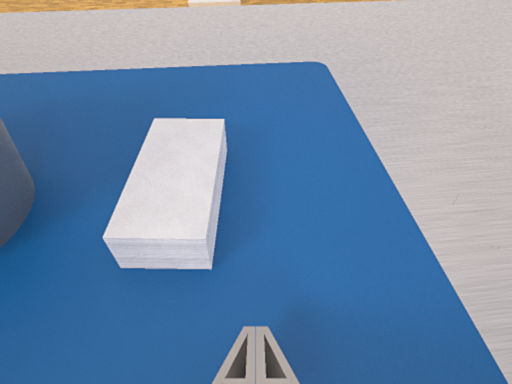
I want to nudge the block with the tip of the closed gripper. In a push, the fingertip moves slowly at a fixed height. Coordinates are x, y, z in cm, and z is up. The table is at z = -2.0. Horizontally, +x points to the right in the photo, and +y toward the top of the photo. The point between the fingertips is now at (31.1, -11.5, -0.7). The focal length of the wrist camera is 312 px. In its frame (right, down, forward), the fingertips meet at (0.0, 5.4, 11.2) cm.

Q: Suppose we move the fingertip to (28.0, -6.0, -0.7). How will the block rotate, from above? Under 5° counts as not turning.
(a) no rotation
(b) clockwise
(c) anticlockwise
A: a

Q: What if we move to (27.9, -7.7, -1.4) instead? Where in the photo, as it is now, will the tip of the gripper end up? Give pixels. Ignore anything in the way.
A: (185, 258)
